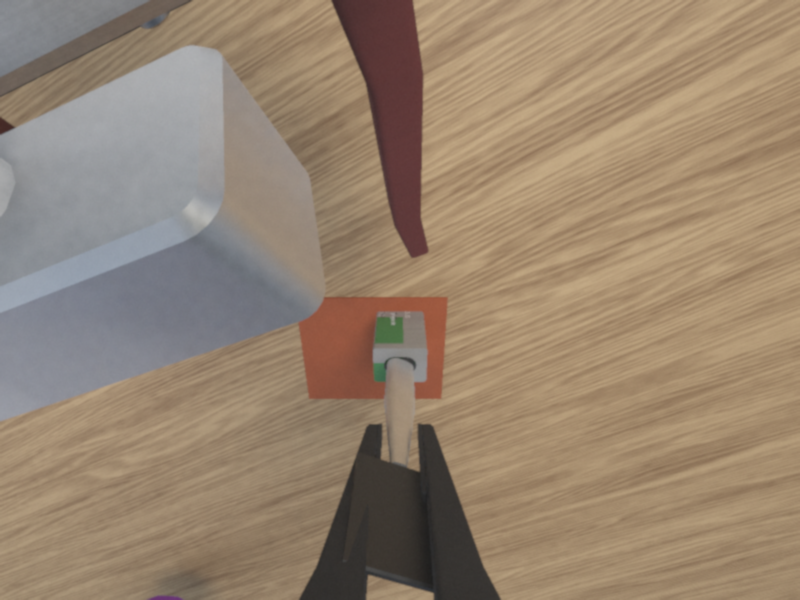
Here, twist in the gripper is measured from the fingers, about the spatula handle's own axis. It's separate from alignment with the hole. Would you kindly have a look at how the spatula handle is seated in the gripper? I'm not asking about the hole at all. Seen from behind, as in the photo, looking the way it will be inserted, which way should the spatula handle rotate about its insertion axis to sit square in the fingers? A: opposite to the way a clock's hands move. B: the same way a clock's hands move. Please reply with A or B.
A
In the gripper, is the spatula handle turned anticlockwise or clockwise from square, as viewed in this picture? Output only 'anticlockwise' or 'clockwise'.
clockwise
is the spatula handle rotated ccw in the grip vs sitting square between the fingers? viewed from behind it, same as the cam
no
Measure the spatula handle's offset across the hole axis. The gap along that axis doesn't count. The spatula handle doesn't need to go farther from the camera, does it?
Yes, it does.
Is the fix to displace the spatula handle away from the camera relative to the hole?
Yes
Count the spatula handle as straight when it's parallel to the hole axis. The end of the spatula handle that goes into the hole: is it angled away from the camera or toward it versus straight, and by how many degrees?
Away from the camera, 9°
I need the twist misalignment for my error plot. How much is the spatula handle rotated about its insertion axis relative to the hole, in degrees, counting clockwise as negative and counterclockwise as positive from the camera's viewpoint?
-21°
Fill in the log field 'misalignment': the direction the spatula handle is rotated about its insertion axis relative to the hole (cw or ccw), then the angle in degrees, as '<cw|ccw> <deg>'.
cw 21
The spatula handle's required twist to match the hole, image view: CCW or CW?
CCW
